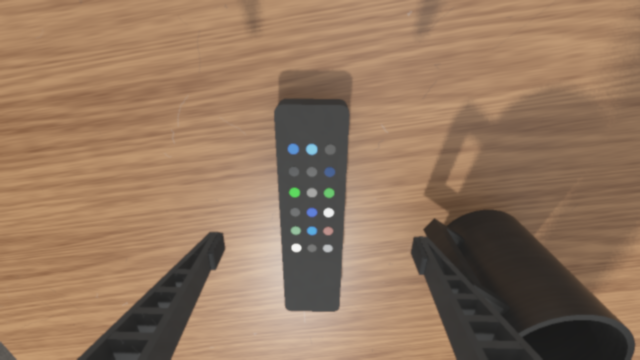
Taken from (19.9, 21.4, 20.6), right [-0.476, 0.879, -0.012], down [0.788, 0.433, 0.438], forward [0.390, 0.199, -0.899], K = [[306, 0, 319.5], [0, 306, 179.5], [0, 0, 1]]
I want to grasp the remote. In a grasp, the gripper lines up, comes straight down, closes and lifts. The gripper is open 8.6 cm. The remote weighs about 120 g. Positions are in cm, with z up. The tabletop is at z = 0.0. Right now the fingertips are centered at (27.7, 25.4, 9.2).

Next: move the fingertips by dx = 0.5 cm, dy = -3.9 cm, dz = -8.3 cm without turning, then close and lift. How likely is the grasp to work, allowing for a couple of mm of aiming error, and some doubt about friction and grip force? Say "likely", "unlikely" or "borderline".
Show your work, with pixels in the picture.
Open fingertips: (203, 148) and (328, 151)
Their height above the table: 0.9 cm
Way in: a finger hits the remote at (329, 162).
Answer: unlikely

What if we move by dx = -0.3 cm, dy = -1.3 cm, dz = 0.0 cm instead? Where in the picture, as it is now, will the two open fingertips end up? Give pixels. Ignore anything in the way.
(199, 224) and (391, 229)

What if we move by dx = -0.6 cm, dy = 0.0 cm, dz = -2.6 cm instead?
(242, 203) and (405, 206)
